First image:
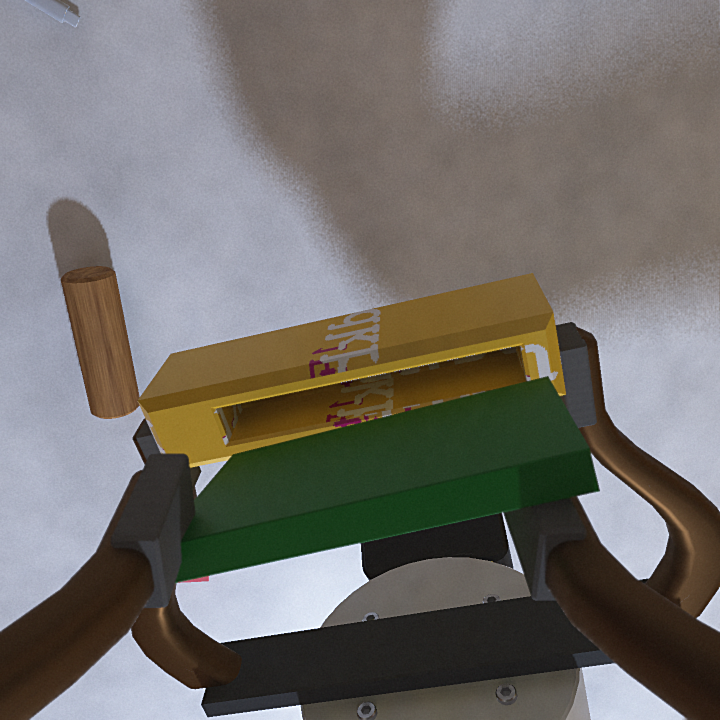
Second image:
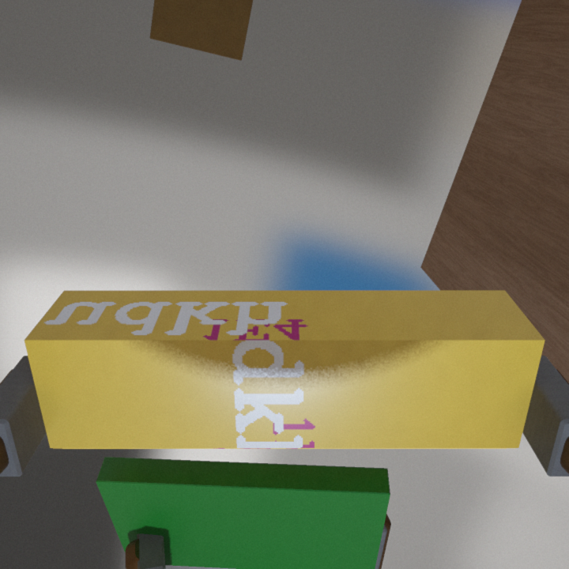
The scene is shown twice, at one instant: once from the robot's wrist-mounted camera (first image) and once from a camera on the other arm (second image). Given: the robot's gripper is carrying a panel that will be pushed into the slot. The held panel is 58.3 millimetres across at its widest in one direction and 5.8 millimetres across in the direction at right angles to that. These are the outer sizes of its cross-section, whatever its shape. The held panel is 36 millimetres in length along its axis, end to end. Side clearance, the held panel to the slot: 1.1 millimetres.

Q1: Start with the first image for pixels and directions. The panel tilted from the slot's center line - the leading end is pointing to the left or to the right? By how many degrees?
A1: right, 4.4°
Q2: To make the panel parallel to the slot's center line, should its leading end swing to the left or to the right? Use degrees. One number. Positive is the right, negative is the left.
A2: -4.4
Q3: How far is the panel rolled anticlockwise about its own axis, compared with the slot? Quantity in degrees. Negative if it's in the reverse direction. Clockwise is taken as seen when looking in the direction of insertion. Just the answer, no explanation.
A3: 3.1
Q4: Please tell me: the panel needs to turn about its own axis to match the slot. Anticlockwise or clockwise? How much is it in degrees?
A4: clockwise, 3.1°
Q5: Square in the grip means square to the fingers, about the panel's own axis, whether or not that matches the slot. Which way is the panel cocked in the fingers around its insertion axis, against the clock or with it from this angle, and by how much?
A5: Against the clock, 16.1°
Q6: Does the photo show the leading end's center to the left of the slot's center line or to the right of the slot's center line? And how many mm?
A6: right, 4.3 mm
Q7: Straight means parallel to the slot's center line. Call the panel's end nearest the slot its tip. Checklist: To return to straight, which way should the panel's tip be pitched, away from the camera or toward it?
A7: The tip should be pitched 12.5° toward the camera.
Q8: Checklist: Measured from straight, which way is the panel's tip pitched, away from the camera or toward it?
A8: The tip is pitched 12.5° away from the camera.
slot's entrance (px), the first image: (367, 397)
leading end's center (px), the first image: (388, 431)
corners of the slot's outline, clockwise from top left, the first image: (214, 410), (521, 346), (527, 384), (228, 443)
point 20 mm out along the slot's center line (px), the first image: (362, 454)
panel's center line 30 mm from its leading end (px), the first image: (370, 501)
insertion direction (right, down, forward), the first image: [0.06, -0.43, 0.90]
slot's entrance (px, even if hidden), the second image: (262, 423)
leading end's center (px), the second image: (242, 474)
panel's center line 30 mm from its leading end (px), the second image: (250, 545)
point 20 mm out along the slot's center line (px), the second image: (263, 499)
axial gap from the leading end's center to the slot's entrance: 11.6 mm
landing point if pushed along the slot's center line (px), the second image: (240, 428)
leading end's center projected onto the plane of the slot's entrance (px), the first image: (389, 399)
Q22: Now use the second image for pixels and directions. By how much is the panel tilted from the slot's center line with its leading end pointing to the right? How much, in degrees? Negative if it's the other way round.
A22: -1.6
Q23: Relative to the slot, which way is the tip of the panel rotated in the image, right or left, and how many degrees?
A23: Left, 1.6 degrees
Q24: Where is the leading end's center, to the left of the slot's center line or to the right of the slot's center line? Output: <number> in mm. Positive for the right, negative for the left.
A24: -4.1
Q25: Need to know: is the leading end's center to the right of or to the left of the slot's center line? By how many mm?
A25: left, 4.1 mm
